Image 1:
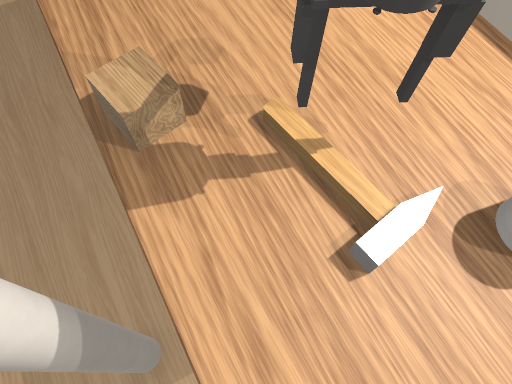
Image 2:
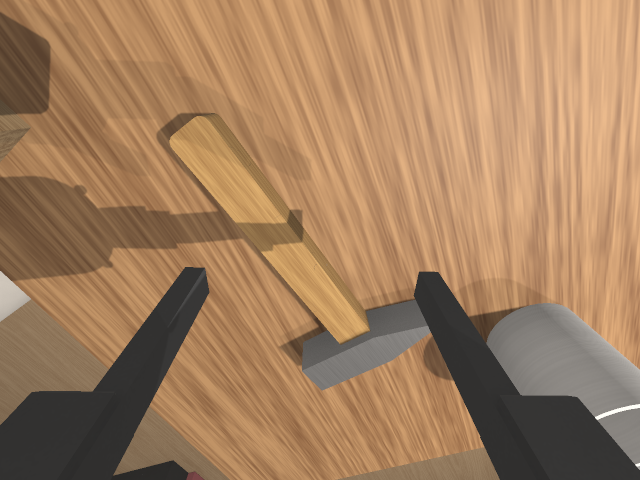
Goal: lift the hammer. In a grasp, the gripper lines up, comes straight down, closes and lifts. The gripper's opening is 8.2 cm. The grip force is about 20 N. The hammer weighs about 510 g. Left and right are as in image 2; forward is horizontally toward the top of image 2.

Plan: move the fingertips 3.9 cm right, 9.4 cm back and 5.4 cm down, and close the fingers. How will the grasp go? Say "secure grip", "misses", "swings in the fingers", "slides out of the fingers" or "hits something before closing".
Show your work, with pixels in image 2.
Open fingertips: (311, 345) and (427, 346)
Their height above the table: 2.3 cm
Way in: clear.
The fingers overlap it by 0.4 cm from their tips.
Width at the pads: 5.2 cm
Once gripped, the pads press on it about 10° from head-on.
Weight: about 510 g
Center of mass: (353, 336), 1.4 cm horizontally from the middle of where it's gripped
The pads can hold that.
Answer: secure grip
